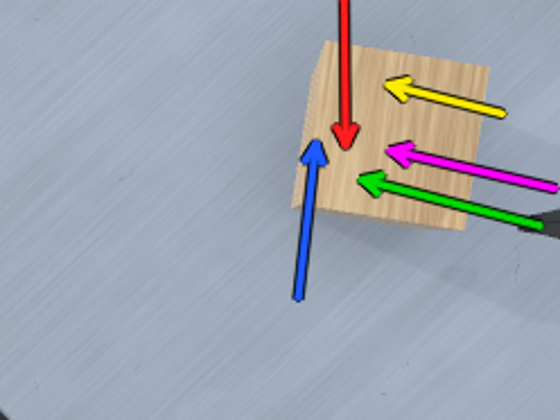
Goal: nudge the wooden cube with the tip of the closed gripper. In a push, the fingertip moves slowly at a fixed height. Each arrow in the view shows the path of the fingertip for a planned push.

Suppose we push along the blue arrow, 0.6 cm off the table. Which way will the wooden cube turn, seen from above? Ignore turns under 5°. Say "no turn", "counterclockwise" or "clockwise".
clockwise
